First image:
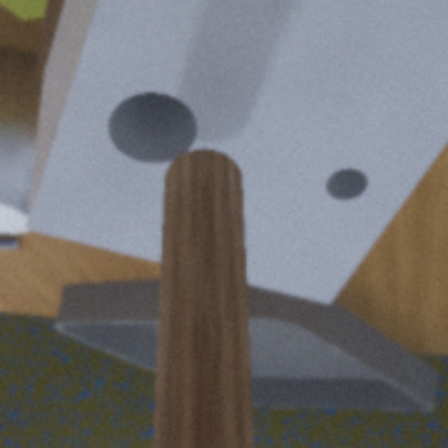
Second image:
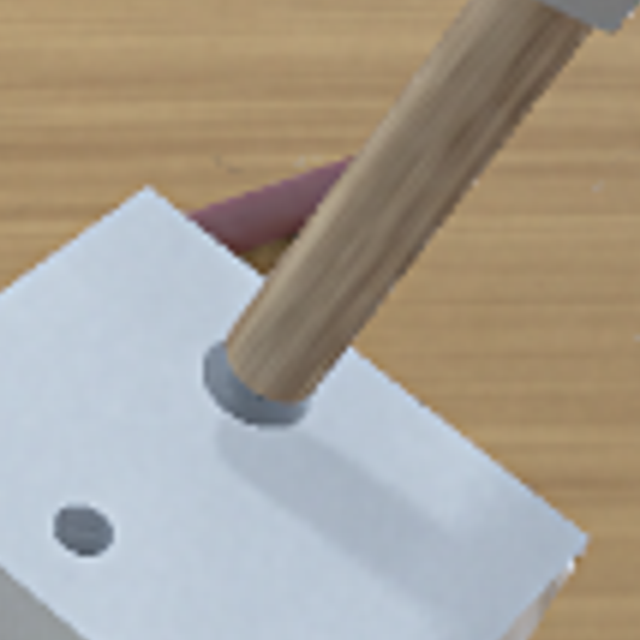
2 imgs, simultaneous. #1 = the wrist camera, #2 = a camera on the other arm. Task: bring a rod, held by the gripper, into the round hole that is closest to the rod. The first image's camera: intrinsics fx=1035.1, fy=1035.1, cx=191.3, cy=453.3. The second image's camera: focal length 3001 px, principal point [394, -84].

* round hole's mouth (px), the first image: [152, 129]
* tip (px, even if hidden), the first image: [203, 176]
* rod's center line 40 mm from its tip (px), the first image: [203, 438]
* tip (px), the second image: [266, 367]
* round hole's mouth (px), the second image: [258, 381]
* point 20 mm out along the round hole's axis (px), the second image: [332, 231]
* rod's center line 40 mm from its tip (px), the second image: [489, 68]
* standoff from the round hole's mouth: 7.9 mm
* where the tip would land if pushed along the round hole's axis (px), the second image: [238, 425]
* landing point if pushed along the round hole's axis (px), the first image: [203, 130]
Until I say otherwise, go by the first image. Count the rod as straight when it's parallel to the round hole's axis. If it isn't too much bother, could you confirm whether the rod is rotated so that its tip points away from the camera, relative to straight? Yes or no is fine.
Yes
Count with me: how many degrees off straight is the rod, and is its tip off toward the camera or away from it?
7.7 degrees, away from the camera.
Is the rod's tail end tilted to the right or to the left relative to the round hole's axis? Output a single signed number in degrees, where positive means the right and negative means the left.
-0.5
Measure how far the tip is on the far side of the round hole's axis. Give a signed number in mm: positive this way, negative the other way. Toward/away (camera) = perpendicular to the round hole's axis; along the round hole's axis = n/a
0.1
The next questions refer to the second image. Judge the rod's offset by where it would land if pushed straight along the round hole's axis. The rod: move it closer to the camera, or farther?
Farther
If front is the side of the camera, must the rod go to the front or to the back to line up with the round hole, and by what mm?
To the back, 6.0 mm.
